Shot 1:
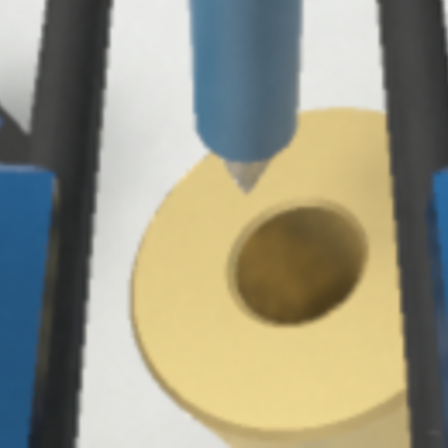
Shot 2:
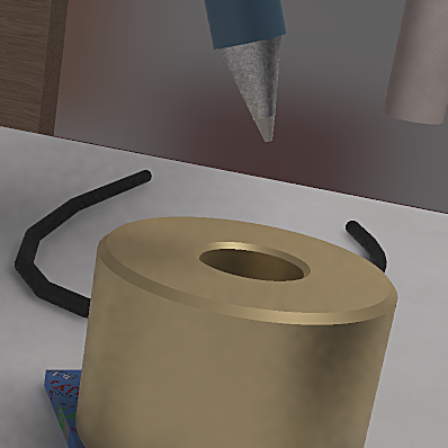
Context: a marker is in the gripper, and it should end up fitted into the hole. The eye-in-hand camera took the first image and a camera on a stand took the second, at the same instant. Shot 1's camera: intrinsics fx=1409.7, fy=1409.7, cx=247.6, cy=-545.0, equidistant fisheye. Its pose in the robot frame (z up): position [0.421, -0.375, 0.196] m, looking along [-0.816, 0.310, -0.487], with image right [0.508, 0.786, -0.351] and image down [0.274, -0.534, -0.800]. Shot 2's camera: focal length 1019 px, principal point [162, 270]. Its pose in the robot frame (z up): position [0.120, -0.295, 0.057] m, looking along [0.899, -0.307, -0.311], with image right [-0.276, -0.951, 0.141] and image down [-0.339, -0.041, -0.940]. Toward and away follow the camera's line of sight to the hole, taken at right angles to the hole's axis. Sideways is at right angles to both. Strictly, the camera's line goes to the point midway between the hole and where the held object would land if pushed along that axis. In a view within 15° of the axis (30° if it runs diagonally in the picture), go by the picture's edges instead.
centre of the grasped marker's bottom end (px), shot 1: [246, 190]
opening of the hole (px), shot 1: [296, 261]
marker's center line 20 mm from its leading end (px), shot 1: [246, 117]
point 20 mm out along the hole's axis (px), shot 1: [251, 208]
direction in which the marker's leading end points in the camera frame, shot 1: [0.00, 0.87, 0.50]
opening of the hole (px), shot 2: [252, 260]
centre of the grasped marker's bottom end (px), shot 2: [268, 141]
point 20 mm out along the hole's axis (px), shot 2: [269, 163]
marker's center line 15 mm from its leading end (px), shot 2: [254, 63]
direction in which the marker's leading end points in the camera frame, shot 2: [0.21, 0.95, 0.24]
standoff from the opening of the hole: 24 mm
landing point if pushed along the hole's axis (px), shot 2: [247, 260]
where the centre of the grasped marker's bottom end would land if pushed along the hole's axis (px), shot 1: [301, 256]
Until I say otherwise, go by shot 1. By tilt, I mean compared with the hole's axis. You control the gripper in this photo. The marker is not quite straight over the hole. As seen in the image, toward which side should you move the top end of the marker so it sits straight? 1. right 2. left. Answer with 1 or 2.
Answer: 2
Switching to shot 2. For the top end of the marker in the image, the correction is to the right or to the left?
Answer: right
